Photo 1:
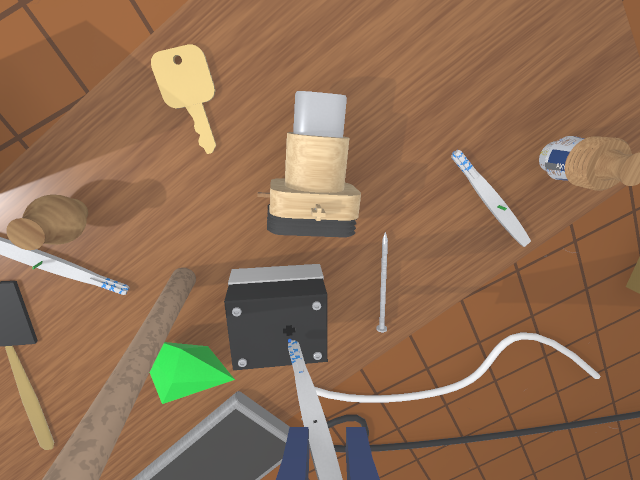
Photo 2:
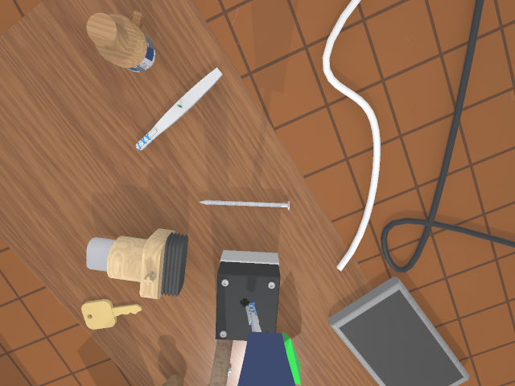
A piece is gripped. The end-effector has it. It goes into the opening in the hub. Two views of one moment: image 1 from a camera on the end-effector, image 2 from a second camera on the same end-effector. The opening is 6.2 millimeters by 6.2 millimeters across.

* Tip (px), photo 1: (292, 343)
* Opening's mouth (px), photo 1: (289, 330)
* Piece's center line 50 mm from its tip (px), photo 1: (319, 441)
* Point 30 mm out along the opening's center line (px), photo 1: (291, 372)
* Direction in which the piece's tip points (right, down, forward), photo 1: [-0.27, -0.47, 0.84]
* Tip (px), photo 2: (249, 306)
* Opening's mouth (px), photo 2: (244, 302)
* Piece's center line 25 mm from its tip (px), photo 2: (255, 328)
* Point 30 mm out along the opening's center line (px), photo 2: (242, 335)
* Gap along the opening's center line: 6 mm
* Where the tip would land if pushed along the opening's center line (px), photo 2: (250, 300)
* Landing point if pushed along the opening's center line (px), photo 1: (292, 336)
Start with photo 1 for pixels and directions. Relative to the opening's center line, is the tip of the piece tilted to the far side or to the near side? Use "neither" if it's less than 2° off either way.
Near side
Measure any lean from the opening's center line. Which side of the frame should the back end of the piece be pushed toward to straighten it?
Left
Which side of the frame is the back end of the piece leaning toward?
Right
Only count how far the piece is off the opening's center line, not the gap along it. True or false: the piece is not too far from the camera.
False
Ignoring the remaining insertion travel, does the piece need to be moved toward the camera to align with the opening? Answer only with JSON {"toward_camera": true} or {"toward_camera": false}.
{"toward_camera": true}
